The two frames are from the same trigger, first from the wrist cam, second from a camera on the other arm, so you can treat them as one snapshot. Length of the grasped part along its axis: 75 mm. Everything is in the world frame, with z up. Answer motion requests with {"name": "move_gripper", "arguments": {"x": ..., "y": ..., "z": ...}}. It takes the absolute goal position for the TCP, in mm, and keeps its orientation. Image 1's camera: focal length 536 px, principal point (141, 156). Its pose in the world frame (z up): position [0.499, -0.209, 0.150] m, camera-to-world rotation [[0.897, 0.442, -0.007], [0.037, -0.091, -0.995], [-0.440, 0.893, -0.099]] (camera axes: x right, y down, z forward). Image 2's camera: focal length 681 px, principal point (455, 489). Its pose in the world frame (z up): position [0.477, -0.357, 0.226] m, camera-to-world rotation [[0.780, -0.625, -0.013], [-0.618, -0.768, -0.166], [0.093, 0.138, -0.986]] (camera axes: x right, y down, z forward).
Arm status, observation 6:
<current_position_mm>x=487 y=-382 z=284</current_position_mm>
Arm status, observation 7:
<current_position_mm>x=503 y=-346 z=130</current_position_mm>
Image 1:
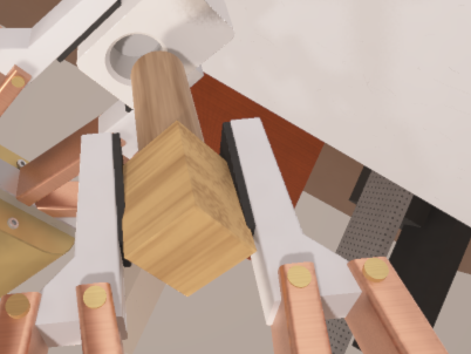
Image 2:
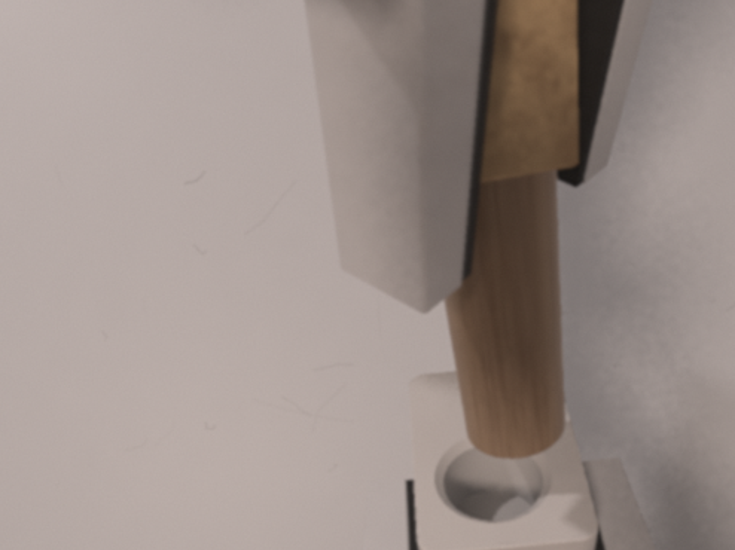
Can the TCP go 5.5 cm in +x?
{"name": "move_gripper", "arguments": {"x": 558, "y": -346, "z": 130}}
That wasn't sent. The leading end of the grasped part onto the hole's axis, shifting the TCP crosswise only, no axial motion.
{"name": "move_gripper", "arguments": {"x": 497, "y": -346, "z": 133}}
